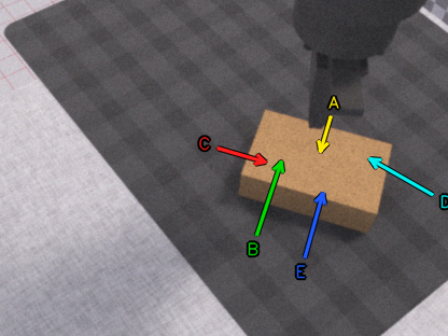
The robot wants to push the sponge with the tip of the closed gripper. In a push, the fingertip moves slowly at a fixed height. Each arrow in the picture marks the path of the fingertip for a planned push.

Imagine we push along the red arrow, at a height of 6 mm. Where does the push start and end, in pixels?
From [218, 148] to [265, 161]

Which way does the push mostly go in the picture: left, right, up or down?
right

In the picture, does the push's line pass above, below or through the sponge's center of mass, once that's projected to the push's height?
Through it

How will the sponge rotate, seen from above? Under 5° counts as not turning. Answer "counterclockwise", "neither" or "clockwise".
neither
